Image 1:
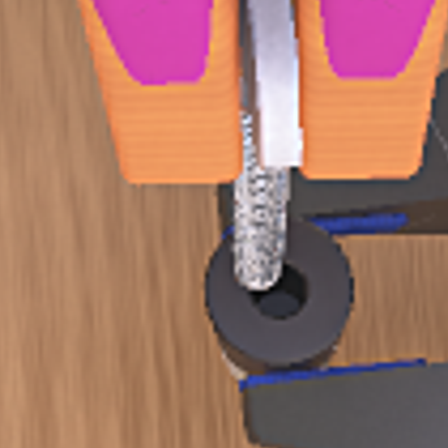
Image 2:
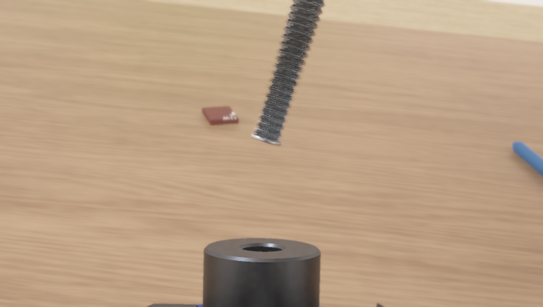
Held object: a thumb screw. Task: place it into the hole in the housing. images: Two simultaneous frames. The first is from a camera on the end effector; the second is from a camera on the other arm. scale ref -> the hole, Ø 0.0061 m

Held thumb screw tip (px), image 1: (257, 268)
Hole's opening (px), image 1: (279, 288)
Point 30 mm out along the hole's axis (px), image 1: (280, 240)
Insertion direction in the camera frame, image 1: [-0.02, 0.06, 1.00]
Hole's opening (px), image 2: (262, 247)
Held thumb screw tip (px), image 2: (265, 141)
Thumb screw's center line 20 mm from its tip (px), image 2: (306, 10)
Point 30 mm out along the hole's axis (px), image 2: (267, 40)
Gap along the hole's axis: 15 mm
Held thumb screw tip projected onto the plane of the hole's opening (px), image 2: (263, 244)
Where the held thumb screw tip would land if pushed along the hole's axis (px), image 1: (259, 290)

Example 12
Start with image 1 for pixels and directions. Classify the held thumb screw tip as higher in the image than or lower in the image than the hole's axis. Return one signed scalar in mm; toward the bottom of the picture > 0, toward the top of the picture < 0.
0

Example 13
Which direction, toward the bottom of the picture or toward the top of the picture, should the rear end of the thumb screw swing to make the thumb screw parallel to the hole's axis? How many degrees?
Down, 16°

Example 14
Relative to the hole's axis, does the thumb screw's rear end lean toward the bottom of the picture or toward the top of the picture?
Up

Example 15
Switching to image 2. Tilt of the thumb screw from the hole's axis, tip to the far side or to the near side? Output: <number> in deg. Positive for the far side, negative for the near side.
4
